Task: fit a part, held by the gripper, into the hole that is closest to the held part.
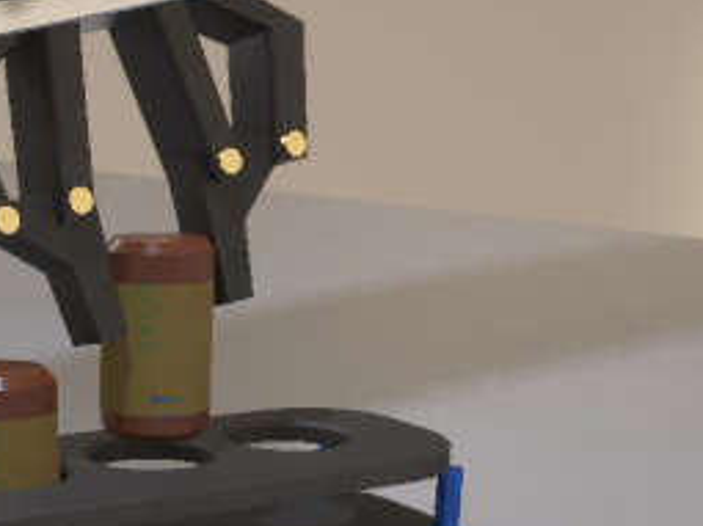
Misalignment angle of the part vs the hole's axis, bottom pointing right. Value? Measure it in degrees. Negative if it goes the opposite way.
-0.5
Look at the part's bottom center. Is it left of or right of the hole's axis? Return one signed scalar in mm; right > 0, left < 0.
1
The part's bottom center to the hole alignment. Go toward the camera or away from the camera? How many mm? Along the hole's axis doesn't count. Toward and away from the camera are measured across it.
Unclear from this view: probably between 7 mm toward and 3 mm away. A closer look or another angle would help.
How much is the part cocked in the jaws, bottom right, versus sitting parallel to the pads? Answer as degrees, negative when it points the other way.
-9.9
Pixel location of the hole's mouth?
(151, 452)
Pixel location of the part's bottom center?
(154, 433)
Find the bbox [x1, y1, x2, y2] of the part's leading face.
[110, 423, 198, 443]
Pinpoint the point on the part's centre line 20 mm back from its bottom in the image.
(156, 329)
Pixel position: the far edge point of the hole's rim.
(151, 437)
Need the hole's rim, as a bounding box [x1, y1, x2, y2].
[87, 437, 215, 468]
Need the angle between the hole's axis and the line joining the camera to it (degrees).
76.2
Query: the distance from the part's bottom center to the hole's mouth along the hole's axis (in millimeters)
4
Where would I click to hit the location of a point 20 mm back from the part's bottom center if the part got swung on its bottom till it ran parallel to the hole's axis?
(155, 329)
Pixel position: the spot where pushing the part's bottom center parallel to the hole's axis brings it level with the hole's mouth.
(153, 453)
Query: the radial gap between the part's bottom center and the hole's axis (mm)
1
